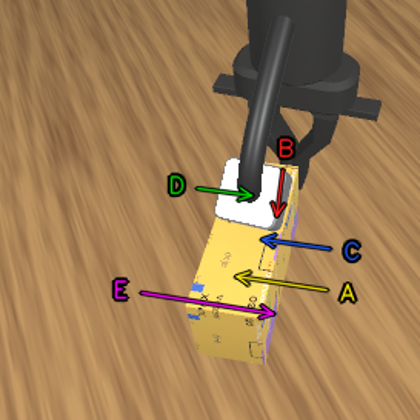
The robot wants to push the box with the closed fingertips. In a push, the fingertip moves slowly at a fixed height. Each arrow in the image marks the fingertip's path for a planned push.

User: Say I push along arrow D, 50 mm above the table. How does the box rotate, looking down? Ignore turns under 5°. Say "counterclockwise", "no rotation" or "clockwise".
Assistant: clockwise
